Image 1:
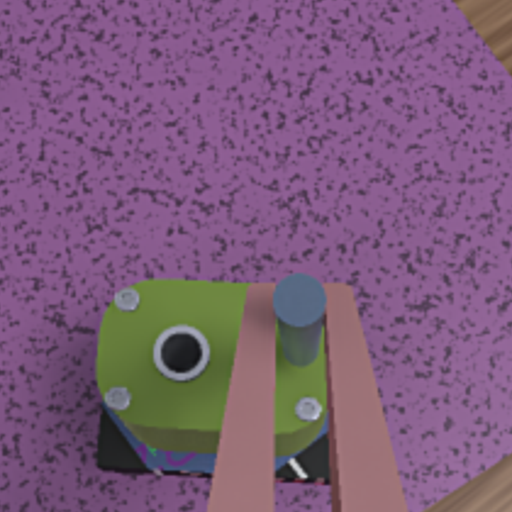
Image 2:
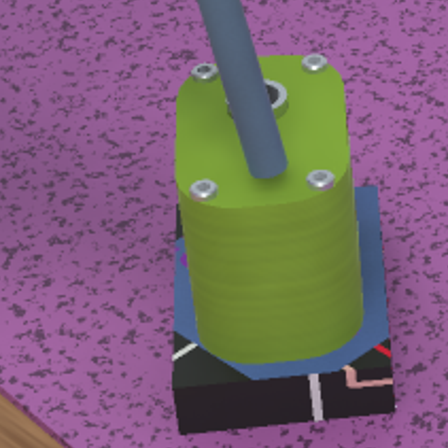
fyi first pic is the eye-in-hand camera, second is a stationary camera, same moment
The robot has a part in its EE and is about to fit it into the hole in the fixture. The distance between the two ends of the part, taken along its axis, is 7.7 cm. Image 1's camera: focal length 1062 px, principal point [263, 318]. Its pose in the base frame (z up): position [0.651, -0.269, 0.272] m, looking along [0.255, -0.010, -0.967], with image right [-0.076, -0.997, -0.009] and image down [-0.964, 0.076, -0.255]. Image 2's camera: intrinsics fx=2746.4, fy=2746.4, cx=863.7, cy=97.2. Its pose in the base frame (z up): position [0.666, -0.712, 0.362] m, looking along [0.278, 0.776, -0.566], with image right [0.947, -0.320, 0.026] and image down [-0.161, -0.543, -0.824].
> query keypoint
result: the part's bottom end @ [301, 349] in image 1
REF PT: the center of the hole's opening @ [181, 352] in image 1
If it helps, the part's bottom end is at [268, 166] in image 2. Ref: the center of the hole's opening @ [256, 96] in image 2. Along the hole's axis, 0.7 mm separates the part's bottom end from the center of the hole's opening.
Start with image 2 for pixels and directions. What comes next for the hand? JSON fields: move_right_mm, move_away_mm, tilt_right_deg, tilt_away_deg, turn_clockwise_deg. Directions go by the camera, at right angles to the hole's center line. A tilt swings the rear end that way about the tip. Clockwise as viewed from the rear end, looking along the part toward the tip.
{"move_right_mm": -0.7, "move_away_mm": 25.3, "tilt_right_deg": 8, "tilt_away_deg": -2, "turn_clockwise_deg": 0}
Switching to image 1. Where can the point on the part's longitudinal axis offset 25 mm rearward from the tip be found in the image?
[300, 337]
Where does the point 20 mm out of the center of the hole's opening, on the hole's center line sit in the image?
[172, 329]
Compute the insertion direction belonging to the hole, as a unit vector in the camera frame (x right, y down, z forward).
[0.01, 0.25, 0.97]
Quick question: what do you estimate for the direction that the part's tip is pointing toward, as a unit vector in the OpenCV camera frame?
[0.04, 0.12, 0.99]
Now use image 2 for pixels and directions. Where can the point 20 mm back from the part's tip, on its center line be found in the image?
[242, 80]
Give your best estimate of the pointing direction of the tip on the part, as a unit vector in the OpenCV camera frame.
[0.12, 0.82, 0.57]
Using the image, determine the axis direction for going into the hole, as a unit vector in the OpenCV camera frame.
[-0.03, 0.82, 0.57]
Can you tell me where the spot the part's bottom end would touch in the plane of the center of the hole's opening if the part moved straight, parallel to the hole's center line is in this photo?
[269, 169]
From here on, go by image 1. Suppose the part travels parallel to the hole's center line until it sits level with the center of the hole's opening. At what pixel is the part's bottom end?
[301, 349]
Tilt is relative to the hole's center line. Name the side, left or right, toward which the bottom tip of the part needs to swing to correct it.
left
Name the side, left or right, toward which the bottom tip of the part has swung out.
right
